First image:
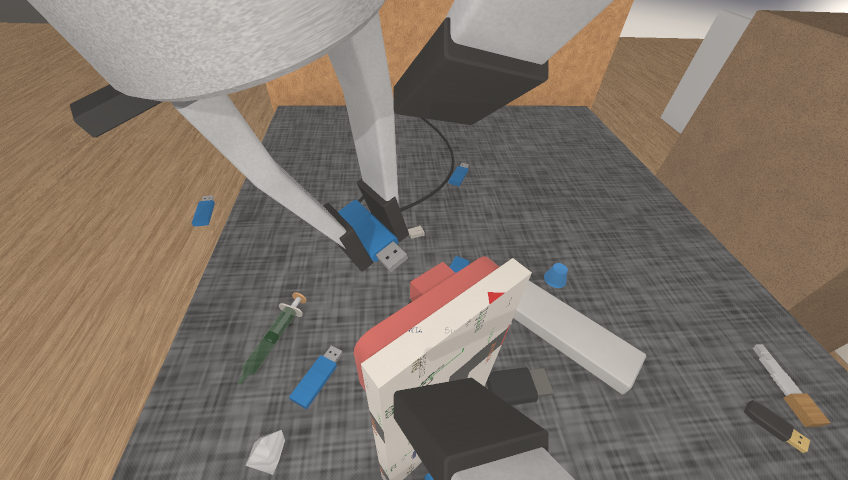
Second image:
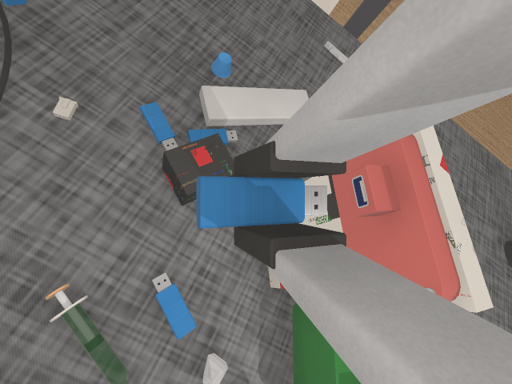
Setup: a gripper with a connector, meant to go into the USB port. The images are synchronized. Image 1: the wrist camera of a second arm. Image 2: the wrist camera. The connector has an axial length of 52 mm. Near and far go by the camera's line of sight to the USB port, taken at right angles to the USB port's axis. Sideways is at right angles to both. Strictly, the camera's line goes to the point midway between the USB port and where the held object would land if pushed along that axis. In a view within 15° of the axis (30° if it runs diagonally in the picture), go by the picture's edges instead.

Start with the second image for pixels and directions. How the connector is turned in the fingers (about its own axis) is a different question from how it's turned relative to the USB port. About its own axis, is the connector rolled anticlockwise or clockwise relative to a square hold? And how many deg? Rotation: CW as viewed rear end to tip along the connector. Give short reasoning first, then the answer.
Across its tip, its midline runs from (324, 185) to (324, 214)
Square in the fingers, that would run from (324, 185) to (324, 214)
So it's rolled about 0°
Answer: 0 degrees
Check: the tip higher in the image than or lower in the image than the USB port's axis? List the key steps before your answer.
Tip at (324, 200), USB port at (360, 191)
Gap along the axis ≈ 18.3 mm
Pushed straight in, it lands at (357, 199)
Its miss has a component of 8.0 px toward the bottom of the picture
Scale that way ≈ 2.24 px/mm
Offset = 8.0 / 2.24 = 3.6 mm
Answer: Lower
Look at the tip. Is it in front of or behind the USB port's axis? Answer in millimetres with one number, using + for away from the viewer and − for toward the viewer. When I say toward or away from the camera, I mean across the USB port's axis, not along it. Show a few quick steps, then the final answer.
The second image: tip at (324, 200), USB port at (360, 191)
The first image: tip at (398, 263), USB port at (425, 279)
Let g be the gap along the axis, d the offset away from the second image's camera, and s the offset downward in the second image
s ≈ 3.6 mm
In the second image it looks 13.9 mm out along the axis: 0.7 g + 0.71 d - 0.01 s = 13.9
In the first image it looks 16.0 mm out along the axis: 0.89 g - 0.44 d + 0.1 s = 16.0
Solving: g = 18.3 mm, d = 1.5 mm
Answer: 1.5
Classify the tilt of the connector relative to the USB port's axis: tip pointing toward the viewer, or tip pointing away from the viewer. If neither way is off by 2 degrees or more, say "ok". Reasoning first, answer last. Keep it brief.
If it were straight, the connector would be seen about 52° from end-on
It's seen about 52° from end-on
Its rear end leans 52 - 52 = 0°
Answer: ok
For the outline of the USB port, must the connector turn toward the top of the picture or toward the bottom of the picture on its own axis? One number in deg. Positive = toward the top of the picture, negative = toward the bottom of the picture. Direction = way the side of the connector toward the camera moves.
16
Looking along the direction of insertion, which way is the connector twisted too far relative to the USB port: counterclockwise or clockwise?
clockwise
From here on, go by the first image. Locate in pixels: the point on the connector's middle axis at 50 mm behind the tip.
(348, 213)
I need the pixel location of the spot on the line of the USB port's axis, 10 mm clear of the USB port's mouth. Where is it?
(413, 267)
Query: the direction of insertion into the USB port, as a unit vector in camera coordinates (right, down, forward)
[0.64, 0.57, -0.52]
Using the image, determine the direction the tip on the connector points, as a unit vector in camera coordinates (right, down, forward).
[0.64, 0.57, -0.52]
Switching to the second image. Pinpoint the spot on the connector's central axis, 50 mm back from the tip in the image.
(205, 202)
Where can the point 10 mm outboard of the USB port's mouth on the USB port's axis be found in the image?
(342, 191)
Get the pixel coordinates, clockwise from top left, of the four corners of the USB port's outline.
(352, 179), (361, 176), (367, 204), (358, 207)
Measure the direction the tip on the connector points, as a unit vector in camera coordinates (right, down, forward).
[0.92, 0.00, 0.39]
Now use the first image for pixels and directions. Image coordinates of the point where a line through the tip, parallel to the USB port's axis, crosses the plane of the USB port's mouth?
(421, 285)
